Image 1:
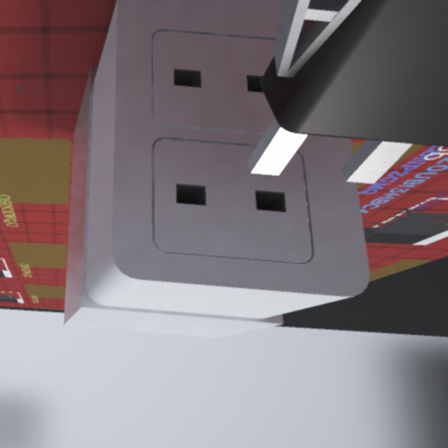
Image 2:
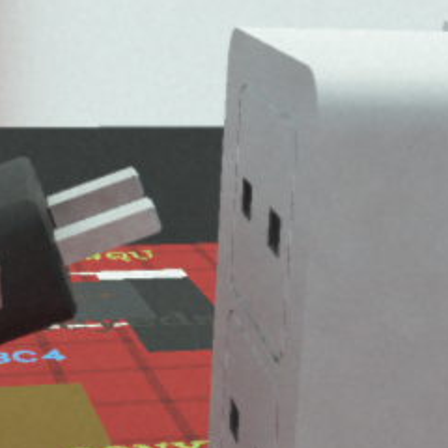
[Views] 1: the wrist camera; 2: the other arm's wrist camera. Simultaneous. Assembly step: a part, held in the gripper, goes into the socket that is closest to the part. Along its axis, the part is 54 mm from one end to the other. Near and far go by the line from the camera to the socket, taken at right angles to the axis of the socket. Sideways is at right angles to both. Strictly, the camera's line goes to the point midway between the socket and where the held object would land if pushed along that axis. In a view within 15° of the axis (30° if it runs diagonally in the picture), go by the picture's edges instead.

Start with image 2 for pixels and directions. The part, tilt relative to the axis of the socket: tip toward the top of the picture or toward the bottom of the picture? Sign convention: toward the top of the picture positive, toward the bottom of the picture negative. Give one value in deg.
20
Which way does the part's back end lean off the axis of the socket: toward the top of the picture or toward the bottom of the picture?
down
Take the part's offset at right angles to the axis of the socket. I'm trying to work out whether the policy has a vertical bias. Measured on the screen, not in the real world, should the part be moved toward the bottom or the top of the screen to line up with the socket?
Bottom
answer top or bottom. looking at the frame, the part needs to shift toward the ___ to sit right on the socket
bottom
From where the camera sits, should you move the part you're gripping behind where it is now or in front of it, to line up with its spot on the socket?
In front
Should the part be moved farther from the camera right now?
No
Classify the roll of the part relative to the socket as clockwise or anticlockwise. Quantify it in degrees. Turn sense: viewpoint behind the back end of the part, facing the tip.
clockwise, 1°
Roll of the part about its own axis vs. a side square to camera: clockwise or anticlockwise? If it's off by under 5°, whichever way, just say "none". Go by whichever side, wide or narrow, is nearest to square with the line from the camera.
clockwise
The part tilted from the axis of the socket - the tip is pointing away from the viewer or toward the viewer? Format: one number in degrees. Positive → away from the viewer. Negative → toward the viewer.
-4
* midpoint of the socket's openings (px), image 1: (230, 197)
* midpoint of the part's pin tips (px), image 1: (308, 174)
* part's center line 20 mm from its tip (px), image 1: (371, 95)
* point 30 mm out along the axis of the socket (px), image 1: (307, 134)
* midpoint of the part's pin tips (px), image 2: (147, 196)
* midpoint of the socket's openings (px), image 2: (259, 214)
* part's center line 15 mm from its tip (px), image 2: (58, 228)
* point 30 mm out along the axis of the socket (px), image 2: (62, 213)
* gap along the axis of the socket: 16.2 mm
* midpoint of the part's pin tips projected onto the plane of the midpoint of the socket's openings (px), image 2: (248, 197)
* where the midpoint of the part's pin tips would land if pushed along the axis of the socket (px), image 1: (266, 202)
